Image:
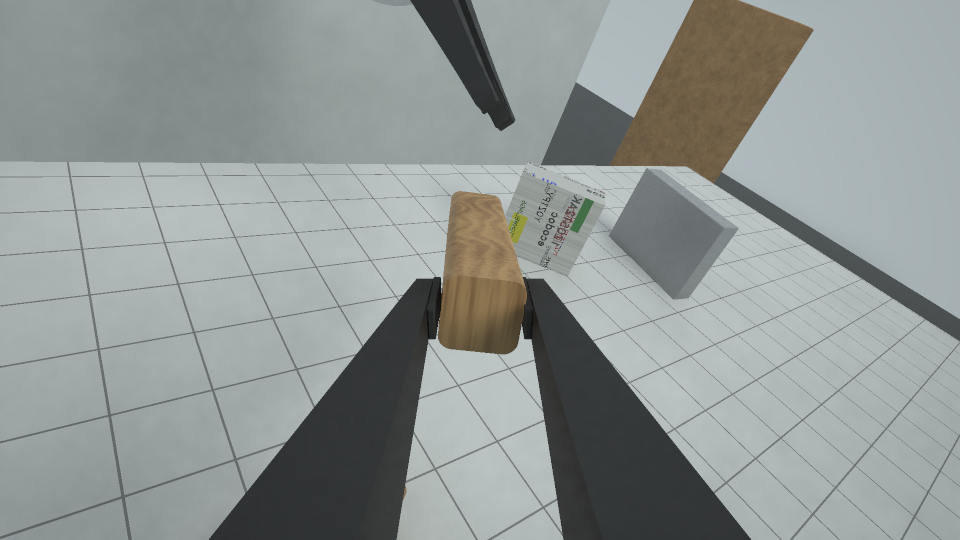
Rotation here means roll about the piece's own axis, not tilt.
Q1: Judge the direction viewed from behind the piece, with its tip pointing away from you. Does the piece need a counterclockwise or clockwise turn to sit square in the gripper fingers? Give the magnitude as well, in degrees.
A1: counterclockwise, 8°

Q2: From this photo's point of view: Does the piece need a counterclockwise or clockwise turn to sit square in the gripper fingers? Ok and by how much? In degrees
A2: counterclockwise, 8°

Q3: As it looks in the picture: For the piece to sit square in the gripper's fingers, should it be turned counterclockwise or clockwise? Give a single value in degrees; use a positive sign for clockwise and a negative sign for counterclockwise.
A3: -8

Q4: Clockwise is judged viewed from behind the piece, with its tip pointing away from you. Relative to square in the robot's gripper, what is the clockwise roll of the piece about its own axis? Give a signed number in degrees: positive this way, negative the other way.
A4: 8
